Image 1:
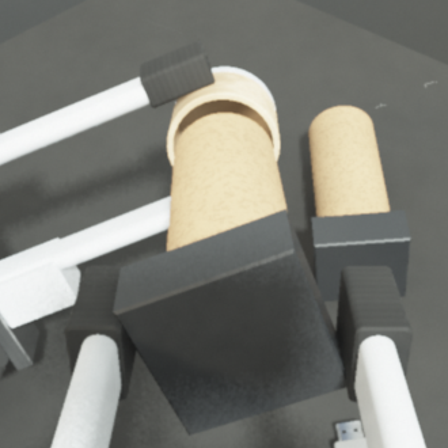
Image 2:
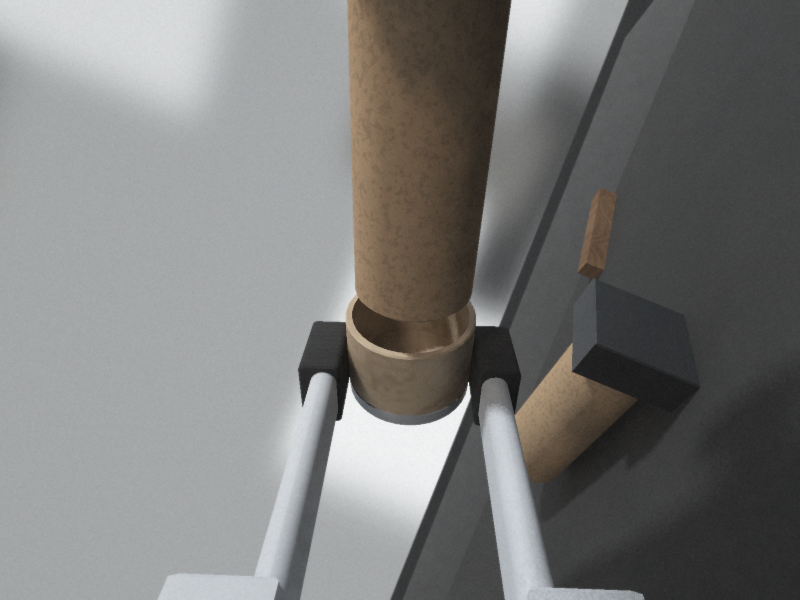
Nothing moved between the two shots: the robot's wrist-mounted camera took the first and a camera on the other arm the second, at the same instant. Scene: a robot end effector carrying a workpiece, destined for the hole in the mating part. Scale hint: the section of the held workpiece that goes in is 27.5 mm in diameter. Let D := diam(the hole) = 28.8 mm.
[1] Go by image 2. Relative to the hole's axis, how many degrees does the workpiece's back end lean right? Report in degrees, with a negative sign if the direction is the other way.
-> 1

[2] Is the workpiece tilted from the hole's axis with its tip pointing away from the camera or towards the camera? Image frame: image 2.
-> Towards

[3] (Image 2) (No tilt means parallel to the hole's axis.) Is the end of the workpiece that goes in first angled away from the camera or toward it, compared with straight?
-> toward
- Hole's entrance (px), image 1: (223, 147)
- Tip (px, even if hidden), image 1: (224, 158)
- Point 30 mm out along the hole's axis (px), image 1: (221, 197)
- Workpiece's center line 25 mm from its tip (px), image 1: (227, 201)
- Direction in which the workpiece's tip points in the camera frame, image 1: [-0.02, -0.52, 0.86]
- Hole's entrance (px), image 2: (410, 312)
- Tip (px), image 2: (413, 290)
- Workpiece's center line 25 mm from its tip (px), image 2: (418, 192)
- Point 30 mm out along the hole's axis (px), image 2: (414, 201)
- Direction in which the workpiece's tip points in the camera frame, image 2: [-0.03, 0.81, 0.58]
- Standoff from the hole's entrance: 6.4 mm
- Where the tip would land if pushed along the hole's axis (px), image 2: (412, 311)
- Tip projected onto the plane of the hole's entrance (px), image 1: (224, 148)
